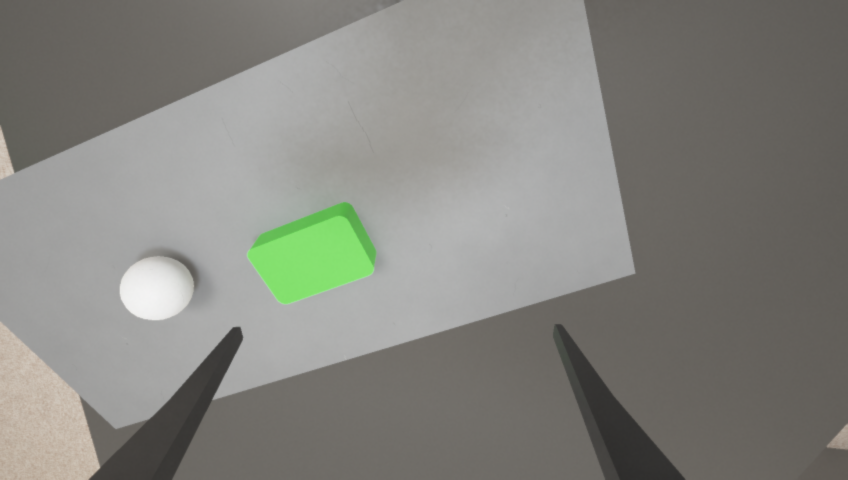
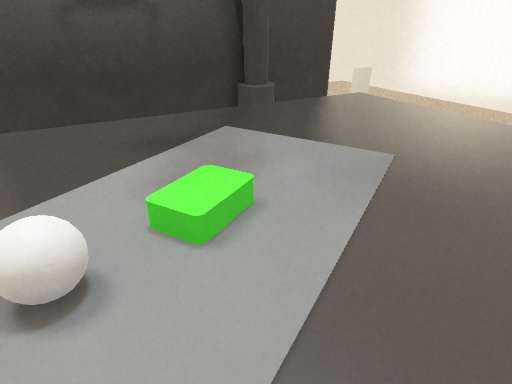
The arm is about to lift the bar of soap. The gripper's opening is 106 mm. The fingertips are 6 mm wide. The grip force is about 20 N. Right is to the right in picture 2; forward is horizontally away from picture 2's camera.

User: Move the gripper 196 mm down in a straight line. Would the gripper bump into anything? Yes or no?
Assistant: No
